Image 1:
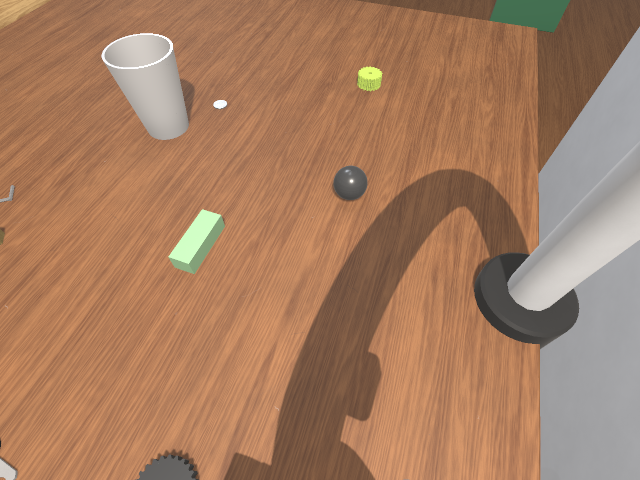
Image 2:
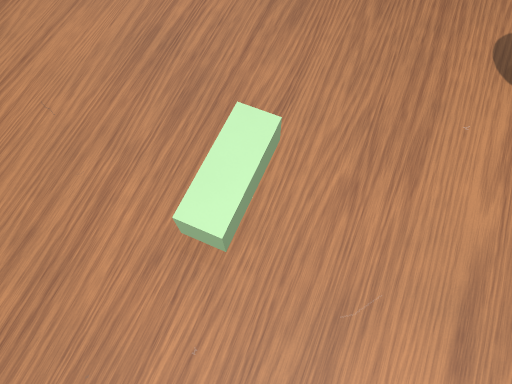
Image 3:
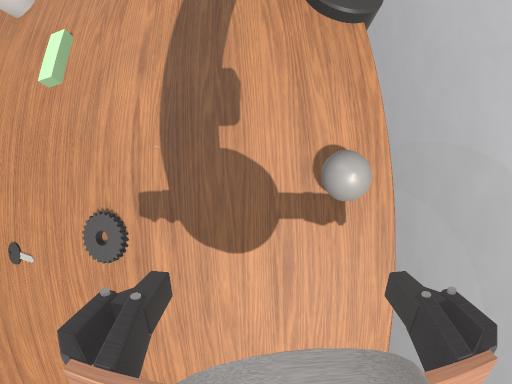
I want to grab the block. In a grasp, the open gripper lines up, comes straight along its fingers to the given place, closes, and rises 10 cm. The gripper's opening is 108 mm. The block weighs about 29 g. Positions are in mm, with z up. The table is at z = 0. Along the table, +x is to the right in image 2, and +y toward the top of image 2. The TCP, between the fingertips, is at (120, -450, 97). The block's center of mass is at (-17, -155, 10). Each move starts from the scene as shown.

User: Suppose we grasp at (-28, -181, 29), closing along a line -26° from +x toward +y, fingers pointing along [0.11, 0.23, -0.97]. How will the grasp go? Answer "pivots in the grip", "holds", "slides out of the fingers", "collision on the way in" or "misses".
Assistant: misses

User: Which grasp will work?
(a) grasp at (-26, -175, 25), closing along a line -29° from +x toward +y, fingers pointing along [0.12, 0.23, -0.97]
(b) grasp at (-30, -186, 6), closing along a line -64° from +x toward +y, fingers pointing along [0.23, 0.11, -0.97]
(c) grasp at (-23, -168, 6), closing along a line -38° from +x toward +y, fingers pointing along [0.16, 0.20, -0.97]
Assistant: (c)

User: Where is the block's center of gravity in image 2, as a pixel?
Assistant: (231, 174)

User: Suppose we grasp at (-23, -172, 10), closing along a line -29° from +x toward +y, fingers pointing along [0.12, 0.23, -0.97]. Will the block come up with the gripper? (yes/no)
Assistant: yes

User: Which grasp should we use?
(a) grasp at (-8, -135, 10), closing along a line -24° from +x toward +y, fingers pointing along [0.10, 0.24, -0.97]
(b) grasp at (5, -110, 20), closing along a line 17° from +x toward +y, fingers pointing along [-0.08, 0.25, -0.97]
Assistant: (a)

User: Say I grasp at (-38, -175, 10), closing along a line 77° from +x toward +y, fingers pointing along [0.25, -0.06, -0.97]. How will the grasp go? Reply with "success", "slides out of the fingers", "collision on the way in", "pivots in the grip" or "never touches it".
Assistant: slides out of the fingers

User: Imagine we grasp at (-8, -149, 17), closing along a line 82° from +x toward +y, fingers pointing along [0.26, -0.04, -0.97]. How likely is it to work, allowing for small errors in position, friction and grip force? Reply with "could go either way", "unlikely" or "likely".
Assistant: likely

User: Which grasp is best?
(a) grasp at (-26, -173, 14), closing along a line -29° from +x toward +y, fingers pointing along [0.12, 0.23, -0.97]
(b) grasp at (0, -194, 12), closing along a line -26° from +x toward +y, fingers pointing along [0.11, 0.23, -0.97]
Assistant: (a)

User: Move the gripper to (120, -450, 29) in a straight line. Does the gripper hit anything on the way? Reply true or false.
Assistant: false

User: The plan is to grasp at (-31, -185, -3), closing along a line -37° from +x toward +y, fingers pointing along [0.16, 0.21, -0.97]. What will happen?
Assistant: A finger hits the table on the way in.
